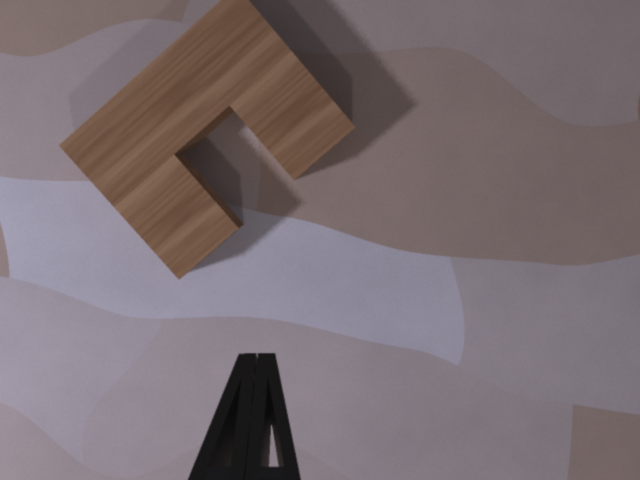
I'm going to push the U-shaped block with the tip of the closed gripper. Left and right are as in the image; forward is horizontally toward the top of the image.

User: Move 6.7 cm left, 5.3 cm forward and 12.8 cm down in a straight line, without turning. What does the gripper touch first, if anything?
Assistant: The U-shaped block
